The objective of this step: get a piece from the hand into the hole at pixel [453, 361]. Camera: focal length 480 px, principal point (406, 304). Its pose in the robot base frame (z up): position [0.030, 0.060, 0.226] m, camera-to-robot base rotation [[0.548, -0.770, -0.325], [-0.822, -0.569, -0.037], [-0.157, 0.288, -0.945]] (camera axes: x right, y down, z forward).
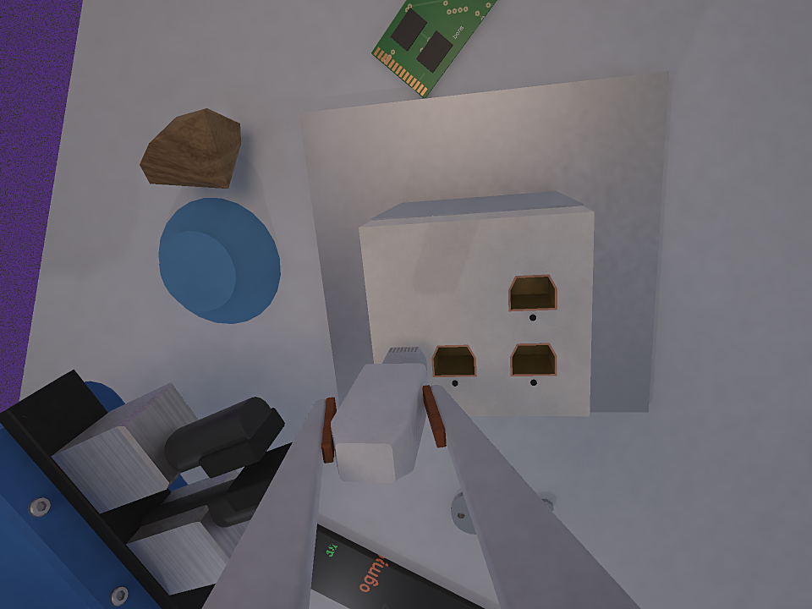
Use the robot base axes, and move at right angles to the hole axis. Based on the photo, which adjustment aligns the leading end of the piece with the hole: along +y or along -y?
-y
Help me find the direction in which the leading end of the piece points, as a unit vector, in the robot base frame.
[0.00, 0.00, -1.00]
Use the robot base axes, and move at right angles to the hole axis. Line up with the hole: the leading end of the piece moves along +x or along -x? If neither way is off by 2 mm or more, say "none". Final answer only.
+x
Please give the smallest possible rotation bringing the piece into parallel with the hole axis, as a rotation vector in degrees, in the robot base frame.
[0, 0, 0]
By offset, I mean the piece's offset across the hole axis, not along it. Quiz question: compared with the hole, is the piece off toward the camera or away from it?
Toward it
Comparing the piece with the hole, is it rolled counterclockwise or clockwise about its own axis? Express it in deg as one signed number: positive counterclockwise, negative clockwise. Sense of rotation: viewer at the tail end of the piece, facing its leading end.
0
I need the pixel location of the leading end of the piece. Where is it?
(406, 361)
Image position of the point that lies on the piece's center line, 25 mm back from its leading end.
(390, 401)
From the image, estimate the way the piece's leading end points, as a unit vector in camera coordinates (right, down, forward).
[0.16, -0.29, 0.94]
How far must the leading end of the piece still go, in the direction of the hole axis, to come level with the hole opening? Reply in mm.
11.3 mm
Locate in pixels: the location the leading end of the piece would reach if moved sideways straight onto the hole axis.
(451, 376)
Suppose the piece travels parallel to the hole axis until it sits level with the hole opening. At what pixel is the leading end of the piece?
(411, 347)
